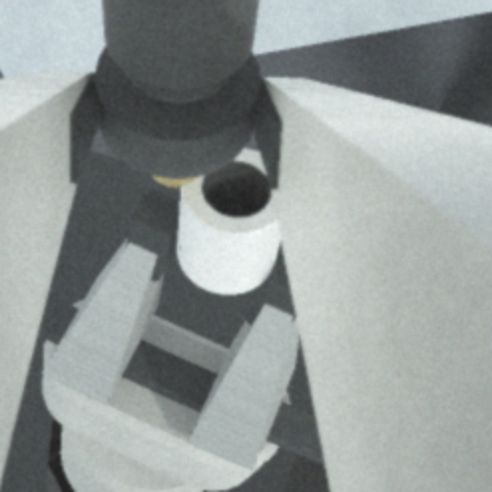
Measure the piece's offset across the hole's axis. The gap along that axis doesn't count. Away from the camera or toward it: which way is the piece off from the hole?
away
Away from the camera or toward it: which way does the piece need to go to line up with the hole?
toward
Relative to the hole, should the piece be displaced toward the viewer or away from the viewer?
Toward the viewer
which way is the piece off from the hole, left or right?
left
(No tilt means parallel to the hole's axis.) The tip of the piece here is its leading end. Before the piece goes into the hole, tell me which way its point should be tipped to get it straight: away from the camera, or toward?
Toward
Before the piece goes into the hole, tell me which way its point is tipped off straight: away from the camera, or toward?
Away
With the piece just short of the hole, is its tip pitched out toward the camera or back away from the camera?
Back away from the camera
